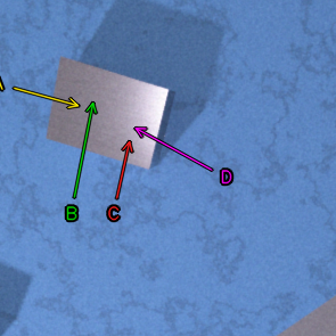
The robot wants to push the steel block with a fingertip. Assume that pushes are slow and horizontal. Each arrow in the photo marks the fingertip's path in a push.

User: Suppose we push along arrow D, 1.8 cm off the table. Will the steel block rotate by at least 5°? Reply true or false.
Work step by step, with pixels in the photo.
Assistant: The push goes from (211, 169) to (135, 128).
In the photo, it goes mostly left.
The center of mass is at (112, 114).
The push's line passes through the center of mass.
Pushing left, through the center of mass, slides it with almost no turn.
Answer: false
